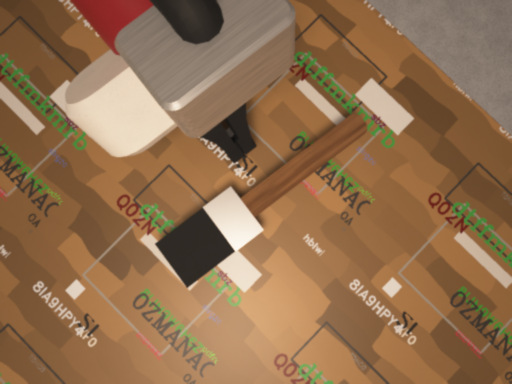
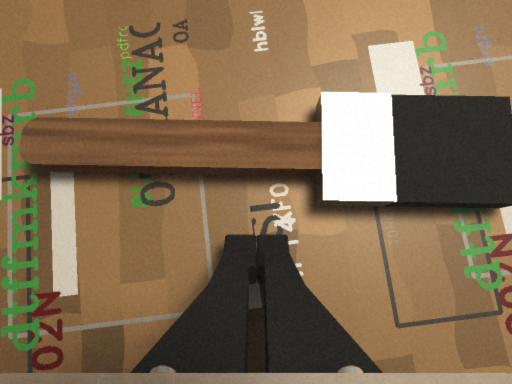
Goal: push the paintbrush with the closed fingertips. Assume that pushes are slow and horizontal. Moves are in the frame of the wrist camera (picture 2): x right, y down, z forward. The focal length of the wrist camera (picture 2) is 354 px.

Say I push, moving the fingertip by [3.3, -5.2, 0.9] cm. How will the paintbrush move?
It slides along with almost no turn.

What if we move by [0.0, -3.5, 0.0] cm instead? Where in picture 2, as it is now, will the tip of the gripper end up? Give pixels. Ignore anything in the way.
[256, 148]

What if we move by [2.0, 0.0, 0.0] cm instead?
[310, 243]

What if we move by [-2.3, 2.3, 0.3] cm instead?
[193, 303]
